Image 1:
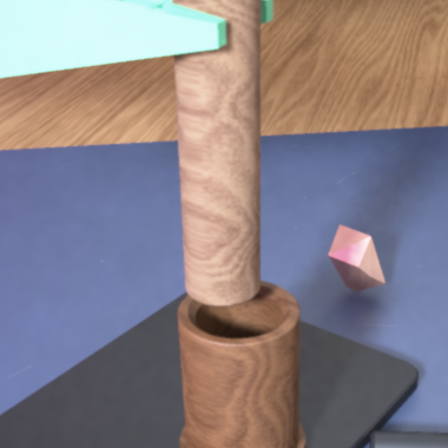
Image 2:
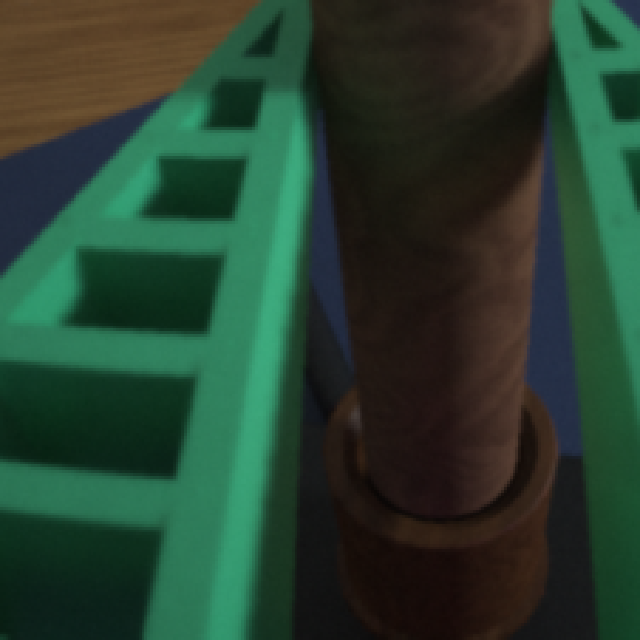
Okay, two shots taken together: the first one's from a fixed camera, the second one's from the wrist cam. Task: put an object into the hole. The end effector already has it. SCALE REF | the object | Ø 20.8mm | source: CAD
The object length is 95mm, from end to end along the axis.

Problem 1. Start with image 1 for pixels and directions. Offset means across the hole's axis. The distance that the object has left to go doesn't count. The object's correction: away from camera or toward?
Toward the camera.
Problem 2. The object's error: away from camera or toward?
Away from the camera.
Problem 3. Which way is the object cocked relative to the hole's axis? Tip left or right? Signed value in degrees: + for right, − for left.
-1
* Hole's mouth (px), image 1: [239, 309]
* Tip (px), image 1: [223, 288]
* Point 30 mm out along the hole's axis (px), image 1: [236, 213]
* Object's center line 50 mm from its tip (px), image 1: [218, 117]
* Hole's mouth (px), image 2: [440, 445]
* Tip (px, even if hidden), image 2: [441, 455]
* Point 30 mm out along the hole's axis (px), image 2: [437, 336]
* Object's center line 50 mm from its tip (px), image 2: [436, 235]
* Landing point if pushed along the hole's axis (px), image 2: [441, 473]
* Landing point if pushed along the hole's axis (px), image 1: [223, 305]
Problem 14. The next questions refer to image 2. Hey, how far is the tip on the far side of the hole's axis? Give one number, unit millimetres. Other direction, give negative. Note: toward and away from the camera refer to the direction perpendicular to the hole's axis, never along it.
-5
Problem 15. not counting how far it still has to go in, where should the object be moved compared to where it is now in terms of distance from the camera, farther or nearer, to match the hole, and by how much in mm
farther, 5 mm
